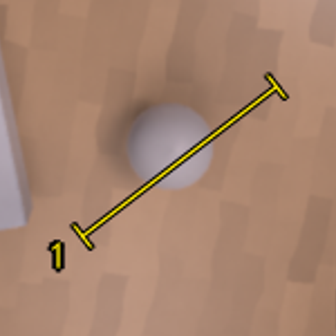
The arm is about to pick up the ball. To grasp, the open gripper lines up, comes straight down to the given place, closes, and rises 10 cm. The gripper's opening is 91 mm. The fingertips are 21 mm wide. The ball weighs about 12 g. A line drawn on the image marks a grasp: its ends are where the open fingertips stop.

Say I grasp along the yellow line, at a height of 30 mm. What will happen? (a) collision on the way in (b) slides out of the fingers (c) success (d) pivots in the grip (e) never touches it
b
